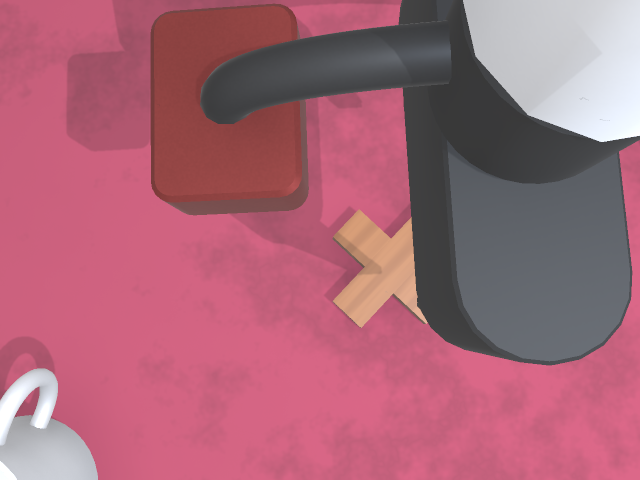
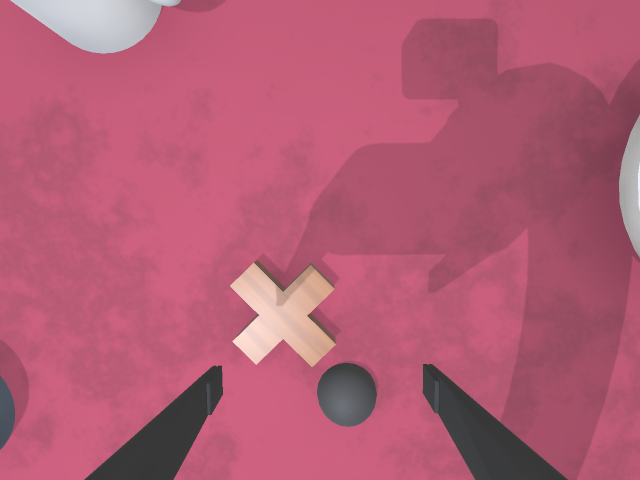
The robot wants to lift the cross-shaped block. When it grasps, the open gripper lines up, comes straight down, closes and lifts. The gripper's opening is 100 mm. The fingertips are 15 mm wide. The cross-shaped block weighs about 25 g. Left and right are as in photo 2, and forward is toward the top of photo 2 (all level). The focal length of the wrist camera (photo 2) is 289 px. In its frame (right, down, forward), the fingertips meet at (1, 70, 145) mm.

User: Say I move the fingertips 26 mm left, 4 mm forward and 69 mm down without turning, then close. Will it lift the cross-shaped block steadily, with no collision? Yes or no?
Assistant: Yes

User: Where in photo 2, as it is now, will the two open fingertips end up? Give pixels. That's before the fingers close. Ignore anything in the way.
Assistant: (219, 323) and (355, 322)

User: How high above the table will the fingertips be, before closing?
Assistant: 6 mm

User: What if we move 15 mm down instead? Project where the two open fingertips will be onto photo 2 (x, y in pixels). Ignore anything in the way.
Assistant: (232, 364) and (412, 363)

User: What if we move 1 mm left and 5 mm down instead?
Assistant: (224, 374) and (417, 372)
